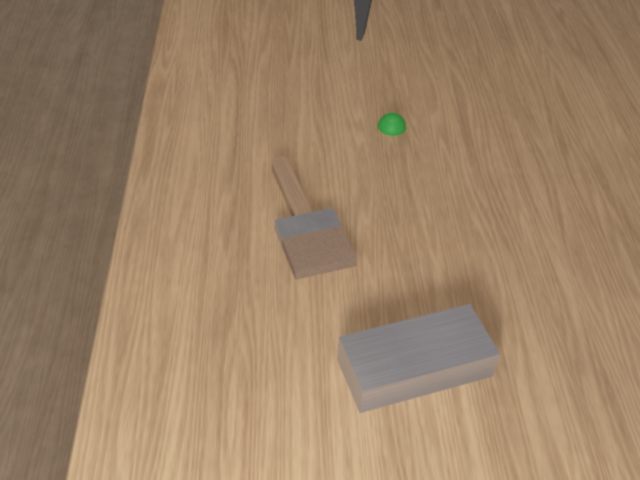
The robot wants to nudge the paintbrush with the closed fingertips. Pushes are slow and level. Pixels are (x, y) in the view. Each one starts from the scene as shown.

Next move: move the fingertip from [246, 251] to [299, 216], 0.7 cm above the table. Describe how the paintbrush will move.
It slides, and turns clockwise by about 25° (seen from above).

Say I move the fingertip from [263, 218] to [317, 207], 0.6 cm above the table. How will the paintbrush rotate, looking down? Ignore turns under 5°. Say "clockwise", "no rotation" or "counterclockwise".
clockwise

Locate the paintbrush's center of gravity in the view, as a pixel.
[306, 224]
